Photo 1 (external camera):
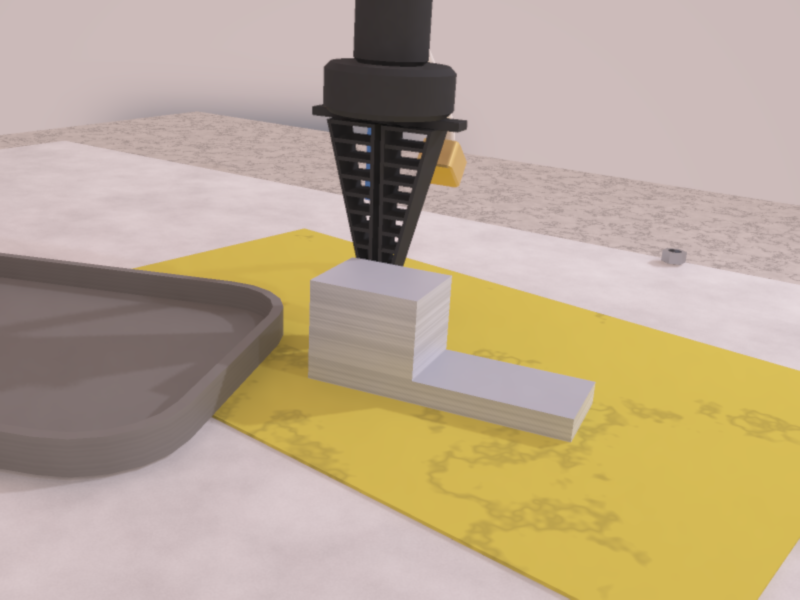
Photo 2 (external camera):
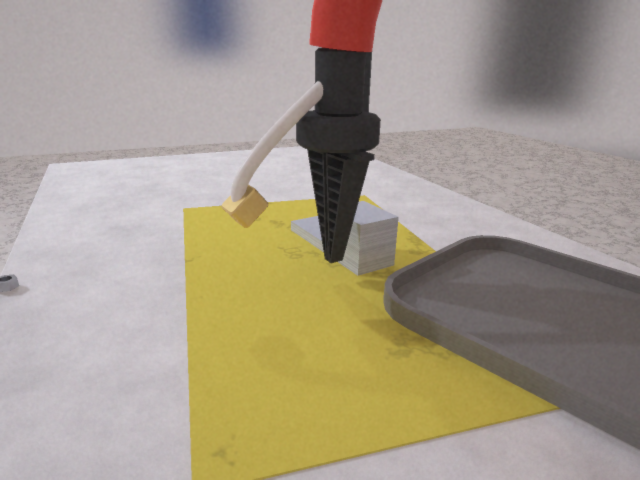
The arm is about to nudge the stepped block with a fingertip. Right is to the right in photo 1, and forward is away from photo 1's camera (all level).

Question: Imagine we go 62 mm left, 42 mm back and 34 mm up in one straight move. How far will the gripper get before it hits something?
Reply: About 27 mm
